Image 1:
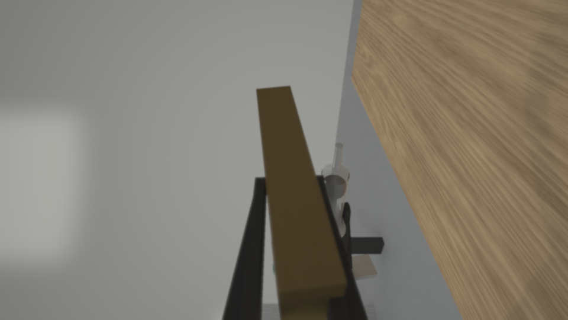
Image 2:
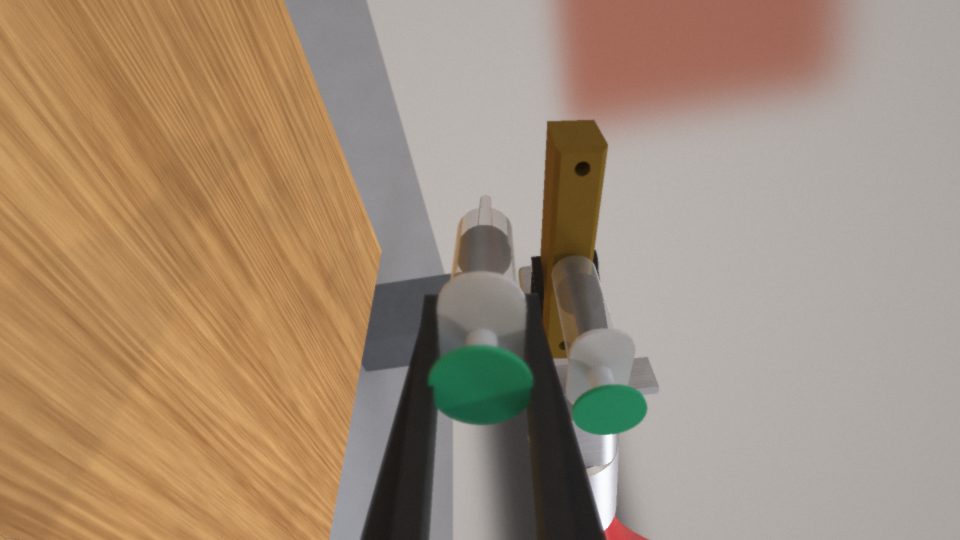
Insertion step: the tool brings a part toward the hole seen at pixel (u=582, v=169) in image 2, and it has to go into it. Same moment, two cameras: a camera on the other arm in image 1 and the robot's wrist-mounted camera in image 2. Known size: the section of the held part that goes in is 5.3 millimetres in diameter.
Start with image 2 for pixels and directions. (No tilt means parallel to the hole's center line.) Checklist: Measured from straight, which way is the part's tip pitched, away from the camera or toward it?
The tip is pitched 4° away from the camera.
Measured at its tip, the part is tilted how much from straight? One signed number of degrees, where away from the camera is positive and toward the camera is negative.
+4°
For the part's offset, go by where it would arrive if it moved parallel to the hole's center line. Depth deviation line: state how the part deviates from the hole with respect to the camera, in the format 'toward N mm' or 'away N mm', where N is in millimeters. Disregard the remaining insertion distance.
away 3 mm
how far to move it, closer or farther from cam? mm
closer, 3 mm
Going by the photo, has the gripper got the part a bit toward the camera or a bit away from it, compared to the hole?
A bit away from the camera, 3 mm.
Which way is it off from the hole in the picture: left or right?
Left
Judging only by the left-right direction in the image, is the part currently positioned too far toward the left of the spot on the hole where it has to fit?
Yes
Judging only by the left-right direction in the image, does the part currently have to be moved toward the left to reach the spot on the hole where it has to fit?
No
